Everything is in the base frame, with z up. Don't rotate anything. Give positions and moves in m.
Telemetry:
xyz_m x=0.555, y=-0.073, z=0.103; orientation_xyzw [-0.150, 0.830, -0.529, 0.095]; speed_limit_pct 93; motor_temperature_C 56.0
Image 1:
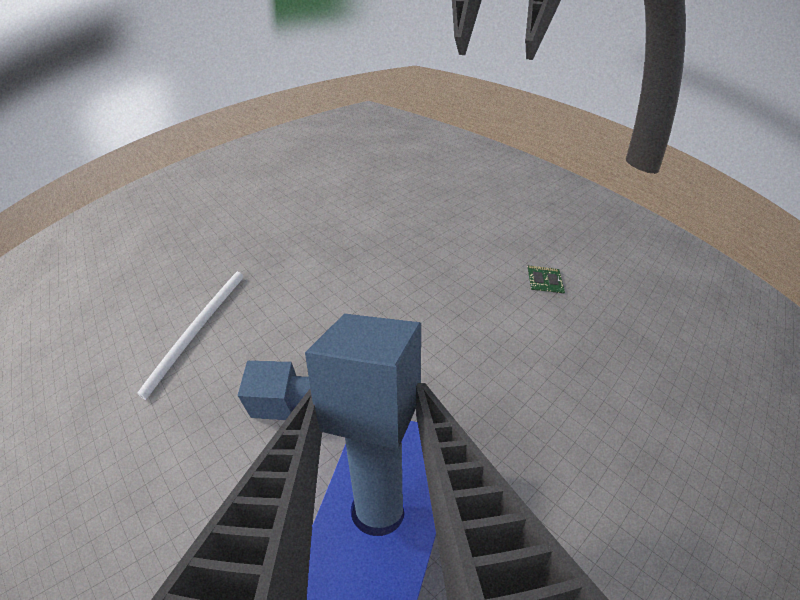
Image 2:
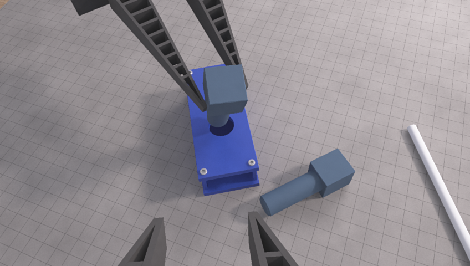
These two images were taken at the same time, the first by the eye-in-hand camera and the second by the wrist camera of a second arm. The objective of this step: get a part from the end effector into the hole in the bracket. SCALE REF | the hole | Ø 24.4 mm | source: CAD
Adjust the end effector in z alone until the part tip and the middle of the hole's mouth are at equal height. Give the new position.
x=0.555, y=-0.073, z=0.093
